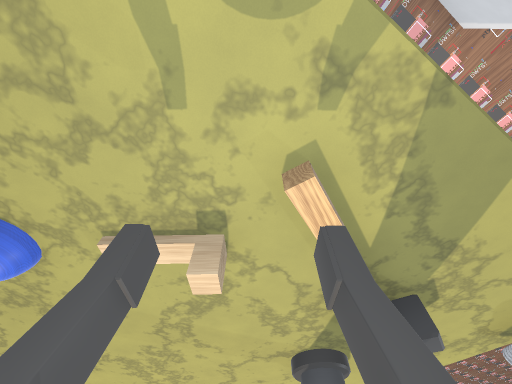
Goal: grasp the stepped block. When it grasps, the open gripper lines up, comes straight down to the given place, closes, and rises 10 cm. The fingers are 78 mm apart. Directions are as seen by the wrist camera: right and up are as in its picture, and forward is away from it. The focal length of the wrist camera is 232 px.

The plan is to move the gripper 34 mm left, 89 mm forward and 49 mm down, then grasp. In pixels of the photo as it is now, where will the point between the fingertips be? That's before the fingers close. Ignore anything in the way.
(206, 276)

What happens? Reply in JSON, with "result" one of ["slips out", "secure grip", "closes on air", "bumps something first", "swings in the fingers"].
{"result": "secure grip"}
